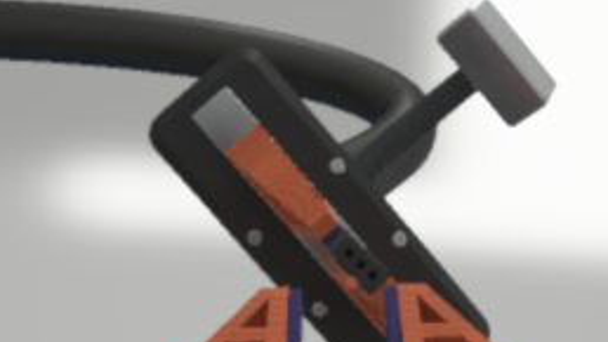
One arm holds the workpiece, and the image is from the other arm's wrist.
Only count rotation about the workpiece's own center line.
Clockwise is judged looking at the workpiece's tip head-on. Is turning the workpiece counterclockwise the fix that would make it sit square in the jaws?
No
